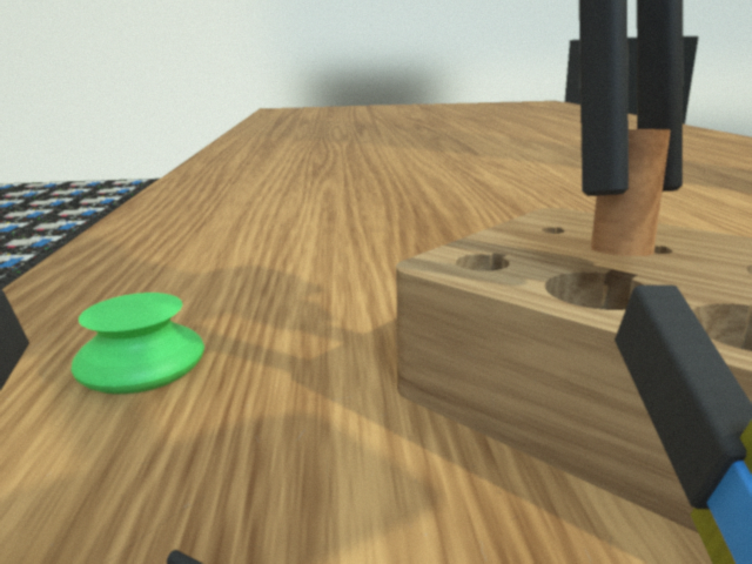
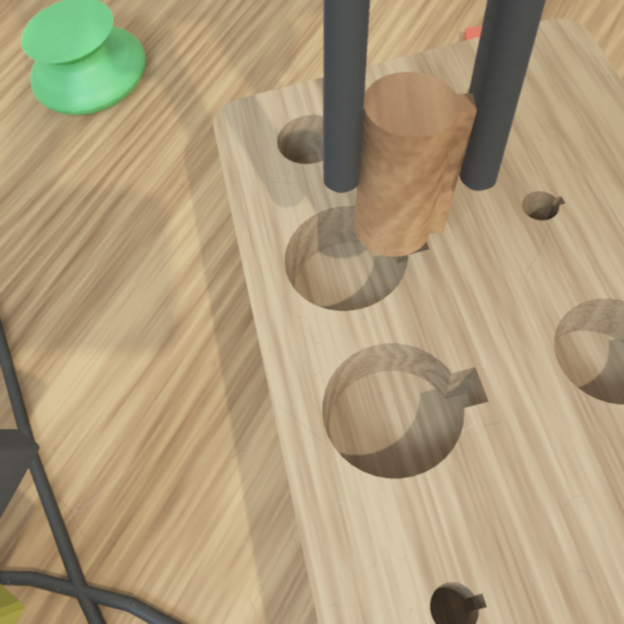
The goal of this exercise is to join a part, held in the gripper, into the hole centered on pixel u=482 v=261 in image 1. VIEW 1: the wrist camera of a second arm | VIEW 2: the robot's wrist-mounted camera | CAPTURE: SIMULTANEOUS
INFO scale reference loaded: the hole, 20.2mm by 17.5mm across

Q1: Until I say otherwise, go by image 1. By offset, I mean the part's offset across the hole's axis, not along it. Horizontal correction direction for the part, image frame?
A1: left

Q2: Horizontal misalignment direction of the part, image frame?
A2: right
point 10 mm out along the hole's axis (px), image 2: (304, 110)
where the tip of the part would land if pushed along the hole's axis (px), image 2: (391, 248)
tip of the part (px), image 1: (621, 250)
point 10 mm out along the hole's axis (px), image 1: (483, 232)

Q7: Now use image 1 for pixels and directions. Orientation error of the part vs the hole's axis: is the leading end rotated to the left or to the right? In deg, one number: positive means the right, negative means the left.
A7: 0
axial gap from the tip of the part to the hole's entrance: 9.2 mm

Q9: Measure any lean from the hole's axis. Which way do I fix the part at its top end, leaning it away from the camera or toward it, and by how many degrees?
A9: Toward the camera, 7°
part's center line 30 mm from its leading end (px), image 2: (408, 122)
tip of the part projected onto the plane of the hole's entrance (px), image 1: (617, 280)
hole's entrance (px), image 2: (309, 138)
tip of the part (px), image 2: (391, 225)

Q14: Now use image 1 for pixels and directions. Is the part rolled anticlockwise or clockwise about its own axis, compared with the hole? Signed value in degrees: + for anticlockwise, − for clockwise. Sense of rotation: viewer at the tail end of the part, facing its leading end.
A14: -12

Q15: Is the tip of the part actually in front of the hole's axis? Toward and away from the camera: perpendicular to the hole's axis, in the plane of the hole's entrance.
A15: yes

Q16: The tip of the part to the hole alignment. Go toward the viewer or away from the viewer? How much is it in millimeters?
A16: away, 7.9 mm

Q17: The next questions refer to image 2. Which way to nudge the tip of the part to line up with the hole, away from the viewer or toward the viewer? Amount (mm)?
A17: away, 37.7 mm

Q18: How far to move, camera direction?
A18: 37.7 mm away from the camera.
